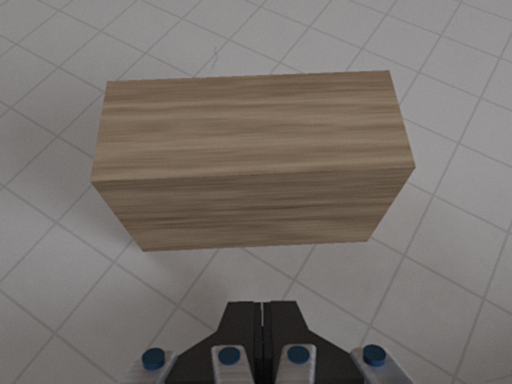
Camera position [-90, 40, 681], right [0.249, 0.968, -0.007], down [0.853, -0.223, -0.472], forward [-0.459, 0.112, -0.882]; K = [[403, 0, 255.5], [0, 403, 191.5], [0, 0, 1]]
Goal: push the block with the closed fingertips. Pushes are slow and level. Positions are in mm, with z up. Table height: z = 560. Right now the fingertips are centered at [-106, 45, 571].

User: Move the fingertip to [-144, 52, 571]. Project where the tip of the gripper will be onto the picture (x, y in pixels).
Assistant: [253, 202]

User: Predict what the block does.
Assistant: It slides along with almost no turn.
